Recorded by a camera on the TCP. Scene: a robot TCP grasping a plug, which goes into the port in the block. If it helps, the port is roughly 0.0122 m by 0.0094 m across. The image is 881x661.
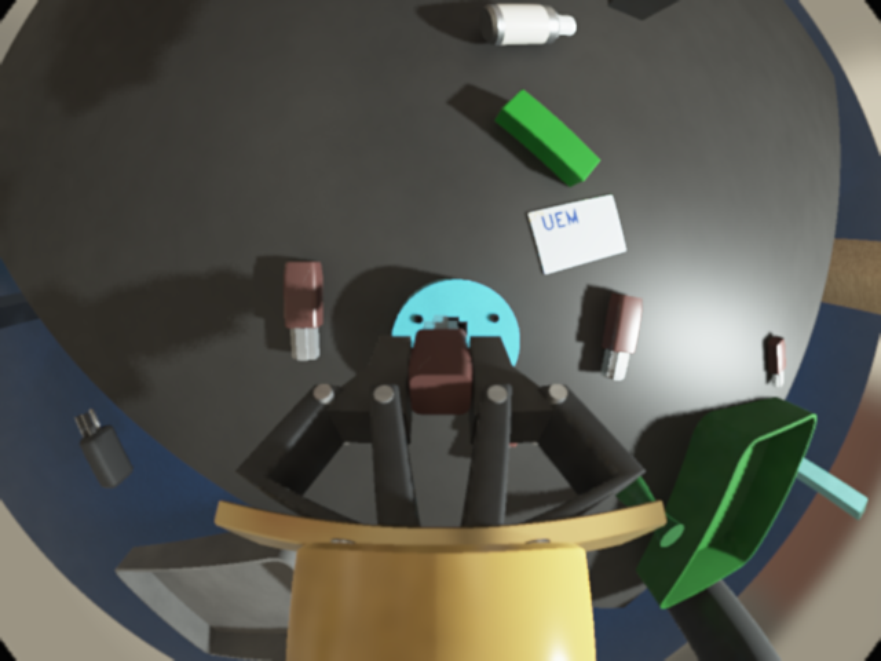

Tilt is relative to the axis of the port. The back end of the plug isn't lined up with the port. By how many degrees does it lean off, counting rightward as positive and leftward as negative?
-4°
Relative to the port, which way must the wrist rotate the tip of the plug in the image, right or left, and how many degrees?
Left, 4 degrees
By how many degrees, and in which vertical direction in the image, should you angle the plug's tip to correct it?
11° down
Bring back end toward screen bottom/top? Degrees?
Toward screen top, 11°
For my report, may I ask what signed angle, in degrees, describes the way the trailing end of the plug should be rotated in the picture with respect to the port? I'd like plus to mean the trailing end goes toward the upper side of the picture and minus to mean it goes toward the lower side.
+11°
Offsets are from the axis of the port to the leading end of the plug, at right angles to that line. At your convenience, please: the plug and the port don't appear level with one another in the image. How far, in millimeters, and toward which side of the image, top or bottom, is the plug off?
Toward the top, 4.6 mm
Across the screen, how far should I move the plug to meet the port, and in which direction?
5.7 mm to the right
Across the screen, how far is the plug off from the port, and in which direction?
5.7 mm to the left
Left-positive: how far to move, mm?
-5.7 mm
